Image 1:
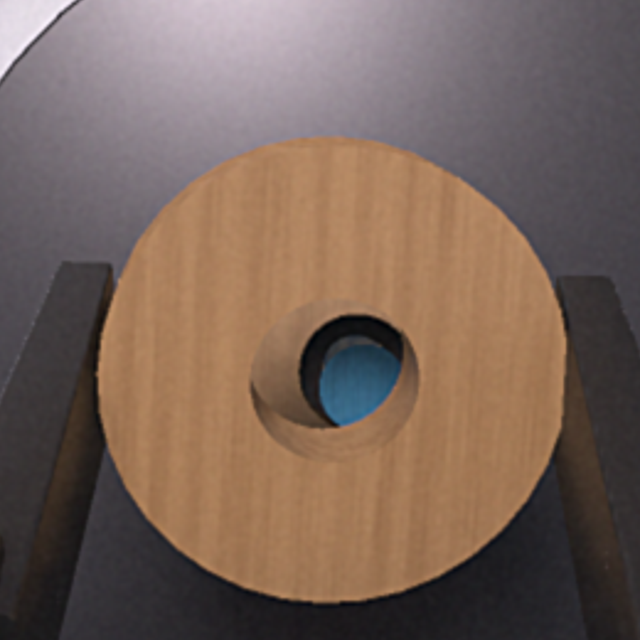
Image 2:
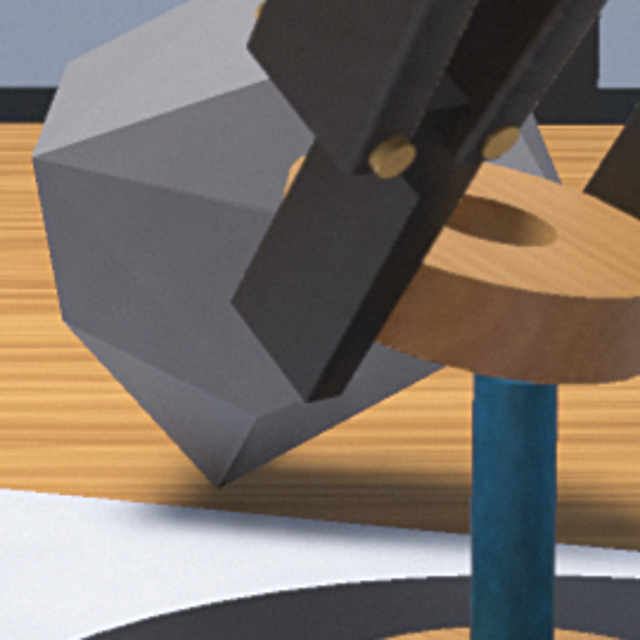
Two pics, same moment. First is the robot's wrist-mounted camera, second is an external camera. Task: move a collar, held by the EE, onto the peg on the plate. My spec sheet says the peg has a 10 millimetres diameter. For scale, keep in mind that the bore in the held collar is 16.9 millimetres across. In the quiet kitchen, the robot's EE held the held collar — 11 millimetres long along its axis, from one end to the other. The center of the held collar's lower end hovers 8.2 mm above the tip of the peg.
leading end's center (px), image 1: [325, 353]
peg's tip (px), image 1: [363, 388]
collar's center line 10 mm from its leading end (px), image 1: [334, 379]
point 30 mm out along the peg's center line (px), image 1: [372, 408]
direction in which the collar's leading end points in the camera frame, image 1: [-0.05, -0.18, 0.98]
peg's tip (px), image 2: [515, 373]
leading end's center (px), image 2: [464, 304]
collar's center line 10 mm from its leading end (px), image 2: [485, 224]
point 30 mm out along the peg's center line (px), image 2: [519, 118]
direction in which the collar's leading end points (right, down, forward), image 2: [-0.23, 0.92, 0.31]
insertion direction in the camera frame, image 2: [0.00, 0.98, 0.22]
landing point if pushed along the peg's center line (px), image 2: [464, 373]
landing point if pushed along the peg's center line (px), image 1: [325, 351]
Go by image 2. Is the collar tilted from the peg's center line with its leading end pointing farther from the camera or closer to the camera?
farther
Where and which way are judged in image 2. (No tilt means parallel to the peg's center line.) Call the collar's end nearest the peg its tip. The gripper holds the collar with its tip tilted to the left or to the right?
The tip is tilted to the left.
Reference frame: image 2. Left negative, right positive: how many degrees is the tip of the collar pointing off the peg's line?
-13.3°
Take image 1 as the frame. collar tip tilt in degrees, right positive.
-5.3
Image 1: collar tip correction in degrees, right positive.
5.3
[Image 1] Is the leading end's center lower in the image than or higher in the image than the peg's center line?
higher
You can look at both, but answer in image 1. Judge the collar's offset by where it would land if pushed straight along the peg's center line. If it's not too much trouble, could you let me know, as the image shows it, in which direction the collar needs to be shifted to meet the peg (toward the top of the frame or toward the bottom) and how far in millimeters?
Toward the bottom of the frame, 4.2 mm
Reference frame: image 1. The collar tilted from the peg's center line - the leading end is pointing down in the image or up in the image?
up
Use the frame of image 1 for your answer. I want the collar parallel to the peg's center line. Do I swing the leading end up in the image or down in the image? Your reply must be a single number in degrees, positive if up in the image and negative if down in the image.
-13.2
